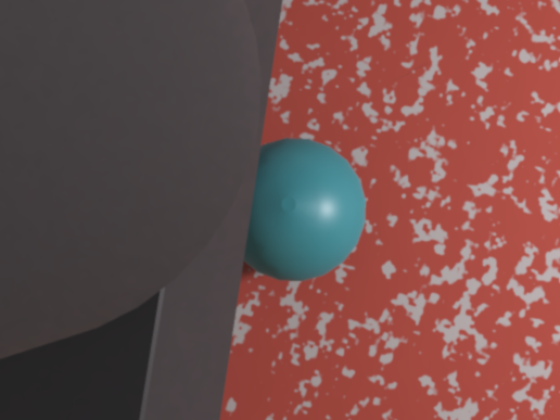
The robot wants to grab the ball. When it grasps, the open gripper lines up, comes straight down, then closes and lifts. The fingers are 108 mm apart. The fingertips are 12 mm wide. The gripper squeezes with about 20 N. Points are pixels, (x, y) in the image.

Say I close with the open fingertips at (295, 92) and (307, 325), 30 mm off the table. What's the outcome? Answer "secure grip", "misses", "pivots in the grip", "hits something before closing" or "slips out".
secure grip
